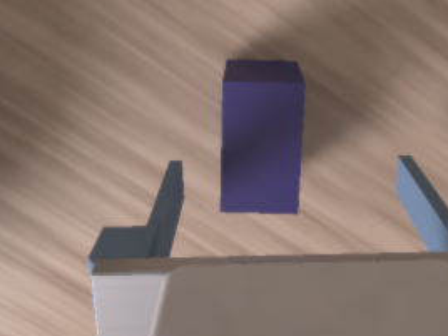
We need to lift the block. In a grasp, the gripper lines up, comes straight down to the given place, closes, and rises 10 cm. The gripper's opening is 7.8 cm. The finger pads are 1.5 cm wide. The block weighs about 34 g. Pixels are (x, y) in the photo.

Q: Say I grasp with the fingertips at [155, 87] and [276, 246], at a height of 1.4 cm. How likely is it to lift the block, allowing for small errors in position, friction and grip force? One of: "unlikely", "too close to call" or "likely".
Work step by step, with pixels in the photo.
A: Way in: clear.
The fingers overlap it by 1.5 cm from their tips.
They meet a corner or a slope.
That's too steep for friction to hold.
Answer: unlikely
